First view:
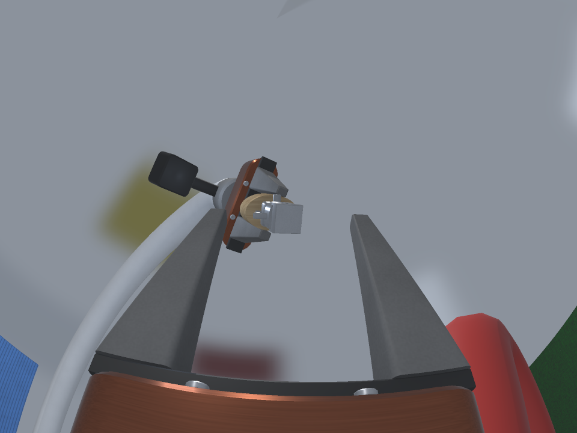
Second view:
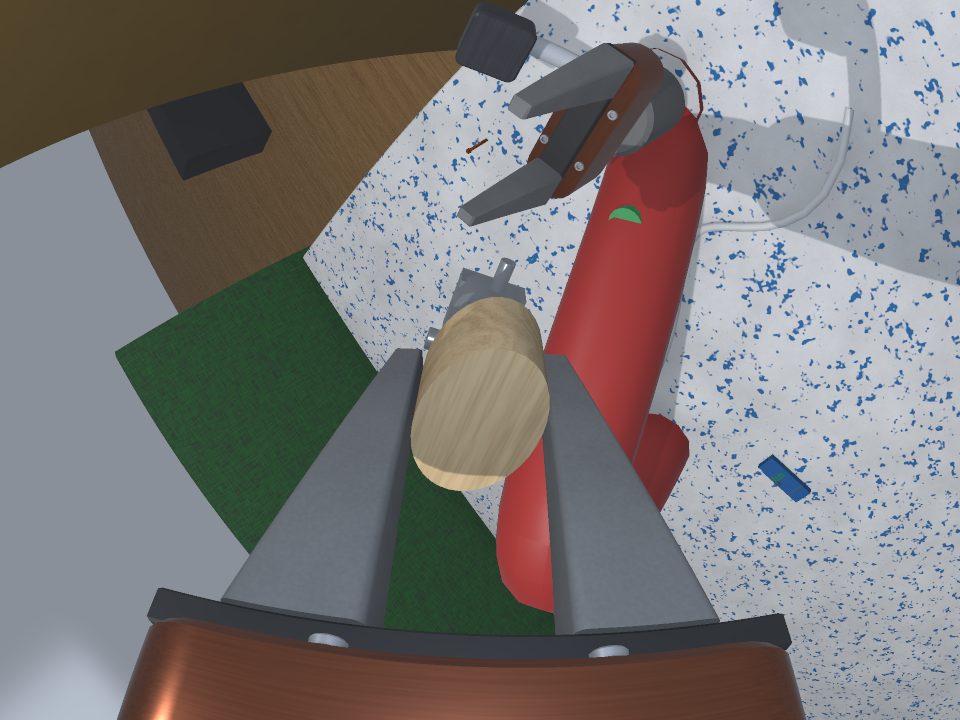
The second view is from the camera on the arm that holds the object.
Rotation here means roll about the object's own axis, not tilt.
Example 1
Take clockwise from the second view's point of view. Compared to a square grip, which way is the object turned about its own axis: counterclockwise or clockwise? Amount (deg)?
Clockwise, 18°
